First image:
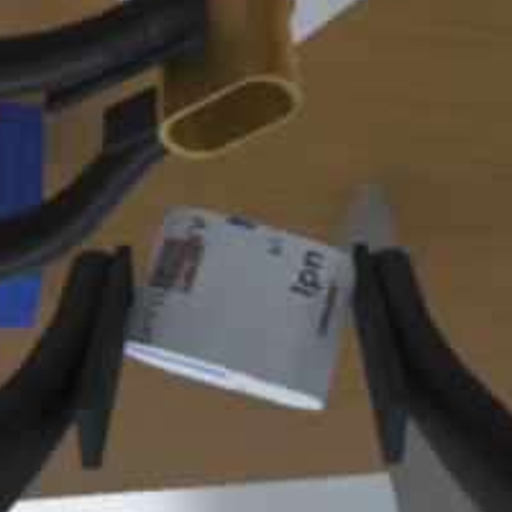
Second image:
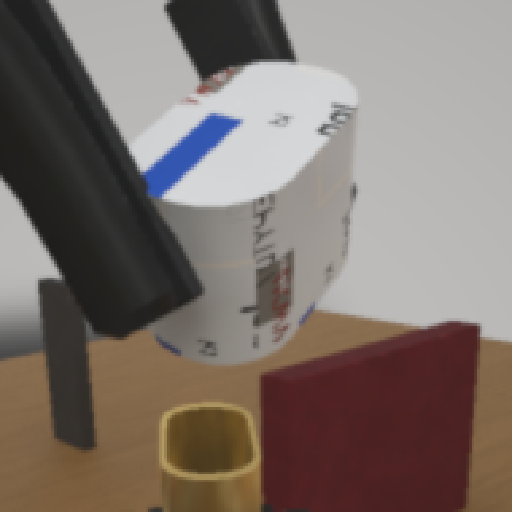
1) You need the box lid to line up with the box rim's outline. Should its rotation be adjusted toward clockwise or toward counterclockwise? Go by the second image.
It should be adjusted toward counterclockwise.

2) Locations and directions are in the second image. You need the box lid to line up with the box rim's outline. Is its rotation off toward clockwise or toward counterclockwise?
It's off toward clockwise.

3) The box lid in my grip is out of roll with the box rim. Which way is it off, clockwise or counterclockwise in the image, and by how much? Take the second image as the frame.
Clockwise, by 34°.

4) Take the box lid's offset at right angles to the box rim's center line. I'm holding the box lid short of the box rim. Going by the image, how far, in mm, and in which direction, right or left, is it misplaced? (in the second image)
6.1 mm, right

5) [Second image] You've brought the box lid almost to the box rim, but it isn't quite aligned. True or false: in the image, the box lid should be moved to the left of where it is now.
True

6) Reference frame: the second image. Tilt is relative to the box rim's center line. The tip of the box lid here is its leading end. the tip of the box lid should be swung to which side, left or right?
left

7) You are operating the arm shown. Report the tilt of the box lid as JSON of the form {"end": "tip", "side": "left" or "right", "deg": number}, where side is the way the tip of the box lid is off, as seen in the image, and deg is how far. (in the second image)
{"end": "tip", "side": "right", "deg": 2}

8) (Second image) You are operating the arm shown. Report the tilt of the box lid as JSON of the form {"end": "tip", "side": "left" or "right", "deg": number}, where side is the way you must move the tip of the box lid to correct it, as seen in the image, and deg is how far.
{"end": "tip", "side": "left", "deg": 2}

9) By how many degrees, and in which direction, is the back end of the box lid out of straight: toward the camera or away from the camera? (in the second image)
24°, toward the camera
